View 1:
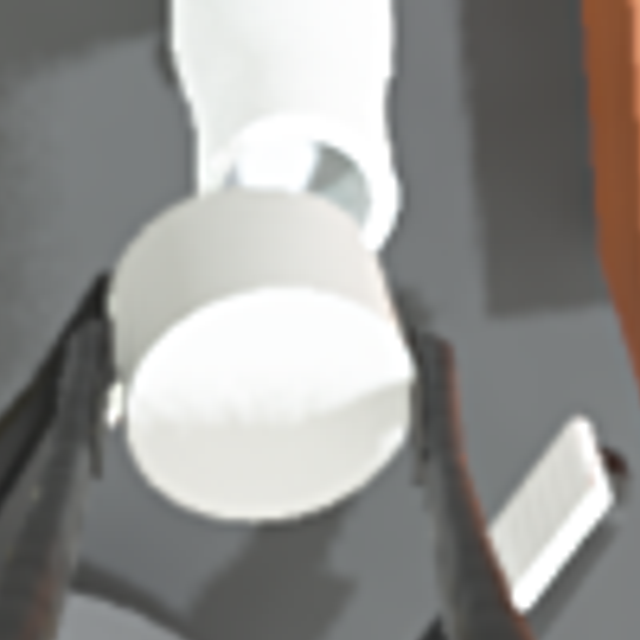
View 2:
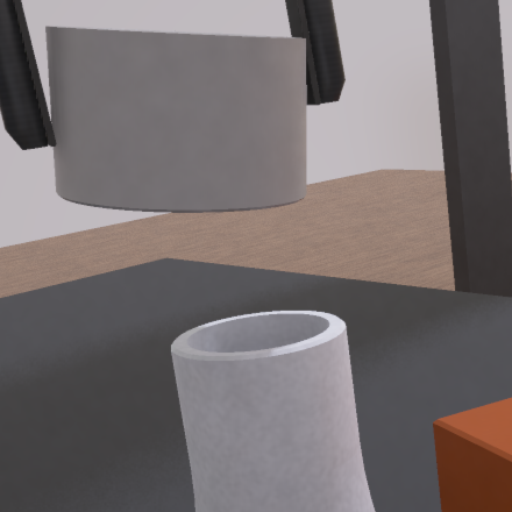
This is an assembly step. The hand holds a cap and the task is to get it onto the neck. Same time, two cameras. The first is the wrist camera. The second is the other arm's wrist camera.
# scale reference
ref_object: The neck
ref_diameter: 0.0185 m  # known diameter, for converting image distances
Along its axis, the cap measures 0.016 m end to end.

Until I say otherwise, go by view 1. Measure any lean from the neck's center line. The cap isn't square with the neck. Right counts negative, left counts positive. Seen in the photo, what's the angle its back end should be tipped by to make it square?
6.3°

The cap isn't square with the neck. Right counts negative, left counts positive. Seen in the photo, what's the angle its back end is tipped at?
-6.3°

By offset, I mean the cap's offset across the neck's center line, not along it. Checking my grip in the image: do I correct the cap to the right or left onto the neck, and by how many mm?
Right, 5.4 mm

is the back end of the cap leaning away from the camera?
yes

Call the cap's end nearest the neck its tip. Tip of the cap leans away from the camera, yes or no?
No

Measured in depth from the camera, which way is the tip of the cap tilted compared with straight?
Toward the camera
